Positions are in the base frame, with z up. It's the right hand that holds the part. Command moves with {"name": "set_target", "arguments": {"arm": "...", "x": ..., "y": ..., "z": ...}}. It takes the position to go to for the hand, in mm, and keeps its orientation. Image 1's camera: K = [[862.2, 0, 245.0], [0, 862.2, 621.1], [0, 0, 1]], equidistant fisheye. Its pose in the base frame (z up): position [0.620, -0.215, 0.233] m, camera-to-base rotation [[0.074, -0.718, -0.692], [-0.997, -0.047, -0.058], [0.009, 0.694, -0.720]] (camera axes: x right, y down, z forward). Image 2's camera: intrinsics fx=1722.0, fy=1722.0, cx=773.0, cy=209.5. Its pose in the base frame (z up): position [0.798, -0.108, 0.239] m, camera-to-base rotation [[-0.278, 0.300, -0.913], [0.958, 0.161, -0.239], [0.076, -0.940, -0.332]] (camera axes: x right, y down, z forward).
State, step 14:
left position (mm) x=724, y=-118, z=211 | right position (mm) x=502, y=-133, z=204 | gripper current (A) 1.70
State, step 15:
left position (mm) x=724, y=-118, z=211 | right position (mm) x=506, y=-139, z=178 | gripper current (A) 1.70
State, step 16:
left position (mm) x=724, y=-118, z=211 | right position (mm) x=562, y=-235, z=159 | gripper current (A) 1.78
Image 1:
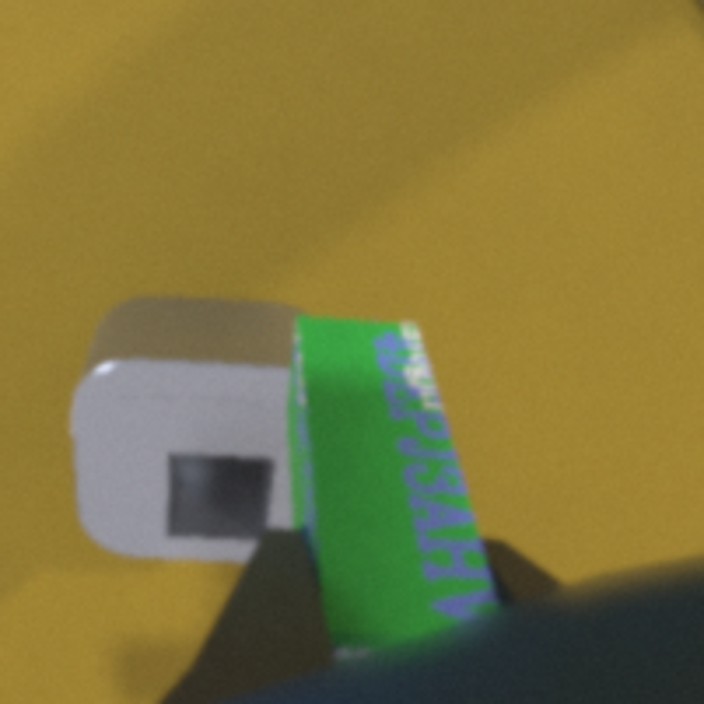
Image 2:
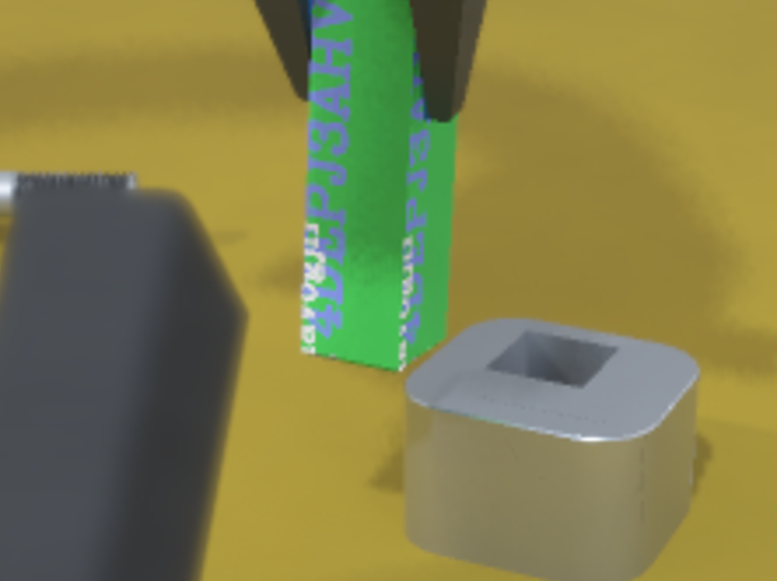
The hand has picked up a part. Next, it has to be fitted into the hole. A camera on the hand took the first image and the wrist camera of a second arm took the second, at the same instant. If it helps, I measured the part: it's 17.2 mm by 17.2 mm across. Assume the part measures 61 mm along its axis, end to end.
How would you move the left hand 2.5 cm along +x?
{"name": "set_target", "arguments": {"arm": "left", "x": 749, "y": -118, "z": 211}}
